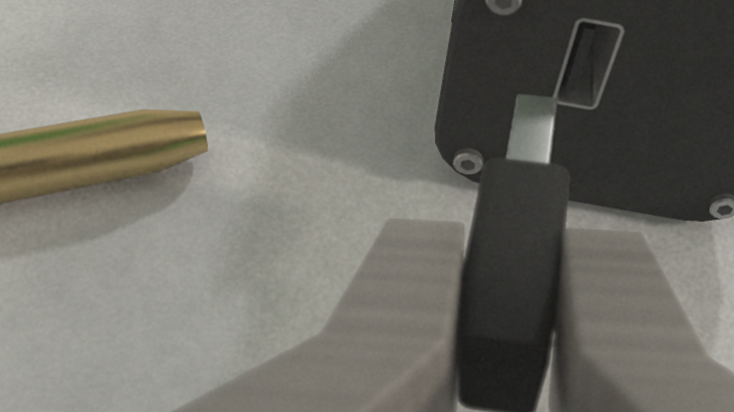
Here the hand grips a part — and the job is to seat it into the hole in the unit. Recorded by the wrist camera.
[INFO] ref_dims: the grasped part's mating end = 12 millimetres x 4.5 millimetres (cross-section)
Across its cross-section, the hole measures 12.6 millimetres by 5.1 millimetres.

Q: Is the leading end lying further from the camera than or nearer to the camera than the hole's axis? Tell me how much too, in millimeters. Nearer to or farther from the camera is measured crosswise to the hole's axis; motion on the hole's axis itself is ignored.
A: 1.5 mm further
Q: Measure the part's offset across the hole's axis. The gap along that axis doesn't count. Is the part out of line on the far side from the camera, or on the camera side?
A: On the far side from the camera, 1.5 mm.
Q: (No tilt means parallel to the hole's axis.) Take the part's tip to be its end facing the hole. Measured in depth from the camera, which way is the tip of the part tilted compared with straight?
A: Away from the camera
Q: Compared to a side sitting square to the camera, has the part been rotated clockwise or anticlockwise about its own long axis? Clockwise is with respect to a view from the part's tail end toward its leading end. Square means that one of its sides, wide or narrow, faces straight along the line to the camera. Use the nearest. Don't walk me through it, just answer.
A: Anticlockwise
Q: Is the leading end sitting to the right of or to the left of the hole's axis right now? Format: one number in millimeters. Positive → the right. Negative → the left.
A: -6.2
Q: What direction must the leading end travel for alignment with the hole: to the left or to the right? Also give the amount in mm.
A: 6.2 mm right
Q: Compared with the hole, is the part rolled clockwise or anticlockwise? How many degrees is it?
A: 8 degrees anticlockwise
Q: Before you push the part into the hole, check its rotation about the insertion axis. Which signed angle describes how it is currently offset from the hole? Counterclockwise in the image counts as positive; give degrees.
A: +8°
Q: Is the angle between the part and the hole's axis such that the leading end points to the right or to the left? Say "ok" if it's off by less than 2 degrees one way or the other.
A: Right
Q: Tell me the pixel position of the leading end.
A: (533,135)
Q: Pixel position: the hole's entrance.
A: (587,65)
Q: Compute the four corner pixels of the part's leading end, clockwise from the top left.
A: (517,92), (557,96), (548,175), (511,171)
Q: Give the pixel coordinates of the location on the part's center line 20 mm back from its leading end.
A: (515,262)
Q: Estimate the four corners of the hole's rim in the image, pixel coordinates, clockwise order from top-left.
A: (579,20), (621,27), (593,107), (555,100)
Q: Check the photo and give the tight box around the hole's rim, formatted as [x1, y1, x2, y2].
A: [555, 20, 621, 107]
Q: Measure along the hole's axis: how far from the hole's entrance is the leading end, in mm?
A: 11.5 mm
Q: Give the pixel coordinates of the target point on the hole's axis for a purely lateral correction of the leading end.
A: (587,127)
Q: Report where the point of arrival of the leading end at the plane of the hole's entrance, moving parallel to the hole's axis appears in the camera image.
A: (537,75)
